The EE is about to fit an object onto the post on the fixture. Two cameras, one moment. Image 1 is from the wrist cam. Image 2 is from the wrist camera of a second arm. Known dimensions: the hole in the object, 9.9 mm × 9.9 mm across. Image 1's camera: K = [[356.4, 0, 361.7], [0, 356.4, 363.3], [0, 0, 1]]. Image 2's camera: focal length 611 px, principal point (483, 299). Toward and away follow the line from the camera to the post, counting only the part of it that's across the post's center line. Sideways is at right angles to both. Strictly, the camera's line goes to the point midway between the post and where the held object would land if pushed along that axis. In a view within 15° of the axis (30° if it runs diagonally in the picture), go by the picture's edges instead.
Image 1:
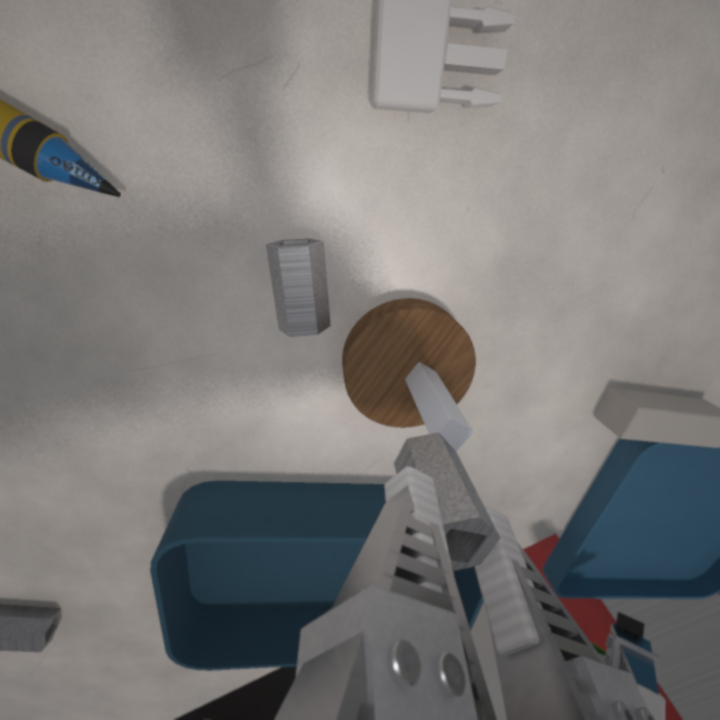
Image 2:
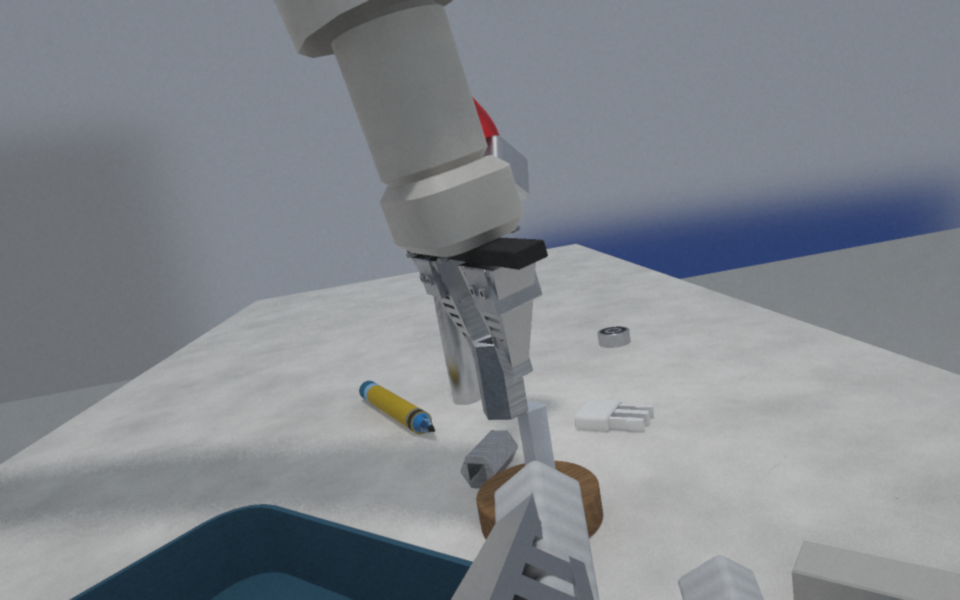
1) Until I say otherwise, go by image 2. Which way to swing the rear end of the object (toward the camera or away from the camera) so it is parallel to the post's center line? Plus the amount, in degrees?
0 deg
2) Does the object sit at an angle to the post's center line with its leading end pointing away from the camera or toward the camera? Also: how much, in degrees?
0 deg
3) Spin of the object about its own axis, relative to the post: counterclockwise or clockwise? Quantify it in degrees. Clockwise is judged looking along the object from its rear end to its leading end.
13 deg counterclockwise
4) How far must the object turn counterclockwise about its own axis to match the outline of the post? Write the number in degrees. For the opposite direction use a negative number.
-13
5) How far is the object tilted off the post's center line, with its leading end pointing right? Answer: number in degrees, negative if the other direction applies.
0
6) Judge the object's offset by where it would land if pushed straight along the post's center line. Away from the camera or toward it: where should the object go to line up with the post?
Away from it
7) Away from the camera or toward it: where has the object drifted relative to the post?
Toward it
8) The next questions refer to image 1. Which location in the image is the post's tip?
(452, 436)
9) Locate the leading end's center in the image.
(424, 456)
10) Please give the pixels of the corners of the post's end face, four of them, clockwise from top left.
(451, 418), (474, 431), (454, 453), (431, 441)
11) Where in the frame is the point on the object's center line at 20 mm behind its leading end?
(444, 508)
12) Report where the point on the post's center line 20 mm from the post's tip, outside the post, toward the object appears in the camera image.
(478, 485)
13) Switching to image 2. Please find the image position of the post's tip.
(530, 406)
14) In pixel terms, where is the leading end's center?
(505, 411)
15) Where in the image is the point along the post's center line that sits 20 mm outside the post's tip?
(523, 360)
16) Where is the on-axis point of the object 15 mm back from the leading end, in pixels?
(500, 377)
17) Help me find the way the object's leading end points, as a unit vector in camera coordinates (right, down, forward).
[0.16, 0.97, 0.18]
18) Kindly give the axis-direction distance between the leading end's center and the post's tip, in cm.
0.01
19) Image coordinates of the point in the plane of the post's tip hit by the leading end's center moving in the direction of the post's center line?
(505, 412)
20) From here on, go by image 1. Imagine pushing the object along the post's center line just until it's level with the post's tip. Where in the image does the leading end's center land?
(424, 456)
